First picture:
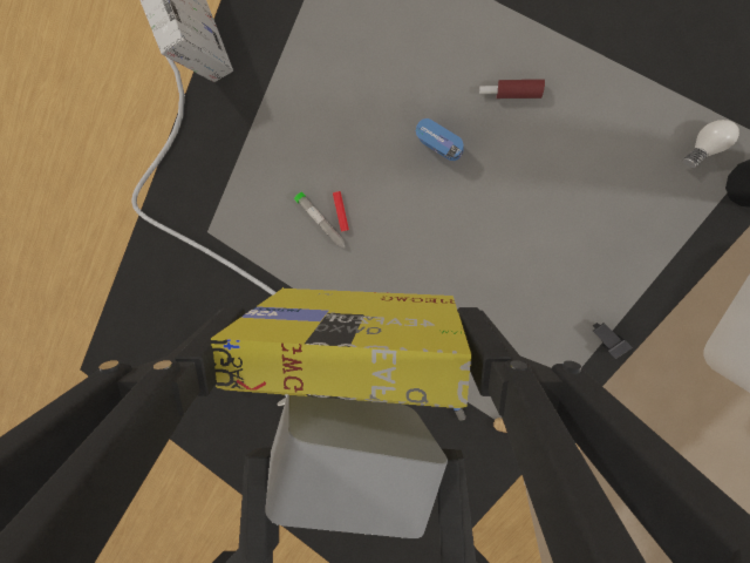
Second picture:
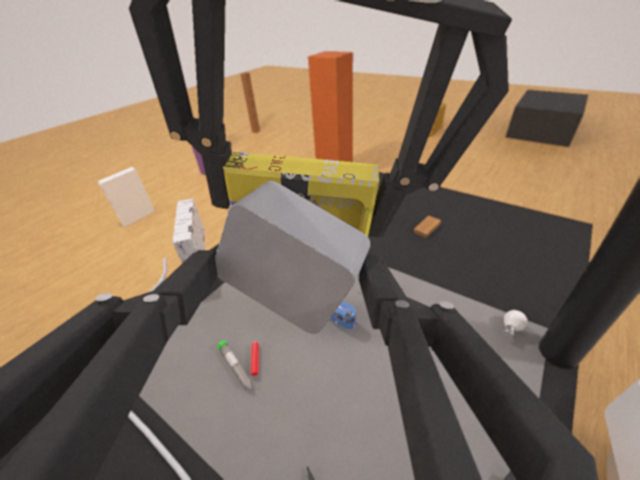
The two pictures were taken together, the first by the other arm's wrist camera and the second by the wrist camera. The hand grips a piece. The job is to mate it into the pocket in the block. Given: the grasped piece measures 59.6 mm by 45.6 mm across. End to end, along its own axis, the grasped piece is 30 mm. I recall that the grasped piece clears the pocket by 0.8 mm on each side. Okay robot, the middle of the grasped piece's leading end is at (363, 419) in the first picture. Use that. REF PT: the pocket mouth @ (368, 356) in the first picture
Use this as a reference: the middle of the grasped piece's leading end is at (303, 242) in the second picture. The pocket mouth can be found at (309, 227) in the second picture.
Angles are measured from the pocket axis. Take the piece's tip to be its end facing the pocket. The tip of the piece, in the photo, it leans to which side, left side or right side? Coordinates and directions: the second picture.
right
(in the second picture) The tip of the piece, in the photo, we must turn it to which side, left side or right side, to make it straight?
left
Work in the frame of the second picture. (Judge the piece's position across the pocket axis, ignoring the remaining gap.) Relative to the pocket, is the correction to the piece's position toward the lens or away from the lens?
Away from the lens
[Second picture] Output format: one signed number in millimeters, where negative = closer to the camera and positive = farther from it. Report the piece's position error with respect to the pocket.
-9
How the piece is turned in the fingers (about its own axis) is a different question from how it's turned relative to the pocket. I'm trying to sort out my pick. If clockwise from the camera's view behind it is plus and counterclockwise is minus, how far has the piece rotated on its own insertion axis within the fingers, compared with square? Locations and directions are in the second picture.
22°
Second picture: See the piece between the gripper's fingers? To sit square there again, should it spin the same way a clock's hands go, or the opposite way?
It should spin the opposite way to a clock's hands, by 22°.
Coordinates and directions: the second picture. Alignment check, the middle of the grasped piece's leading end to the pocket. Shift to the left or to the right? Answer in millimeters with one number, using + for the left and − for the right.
-2
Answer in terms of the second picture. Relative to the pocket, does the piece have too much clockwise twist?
Yes.
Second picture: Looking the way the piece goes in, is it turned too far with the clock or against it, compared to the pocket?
With it
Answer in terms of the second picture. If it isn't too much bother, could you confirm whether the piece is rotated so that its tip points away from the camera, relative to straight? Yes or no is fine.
Yes
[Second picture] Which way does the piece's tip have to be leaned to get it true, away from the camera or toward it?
Toward
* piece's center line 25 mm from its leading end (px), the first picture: (345, 477)
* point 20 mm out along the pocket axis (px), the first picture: (368, 400)
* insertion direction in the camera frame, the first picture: [0.01, -0.97, -0.24]
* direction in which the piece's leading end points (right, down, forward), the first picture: [0.29, -0.95, -0.07]
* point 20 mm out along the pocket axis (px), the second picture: (304, 251)
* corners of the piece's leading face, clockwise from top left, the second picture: (266, 176), (375, 239), (334, 299), (243, 243)
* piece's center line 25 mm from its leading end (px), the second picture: (281, 268)
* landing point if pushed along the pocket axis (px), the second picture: (308, 214)
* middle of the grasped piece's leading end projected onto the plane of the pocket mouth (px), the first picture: (363, 367)
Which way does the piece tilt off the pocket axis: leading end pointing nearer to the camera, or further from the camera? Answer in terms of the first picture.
further
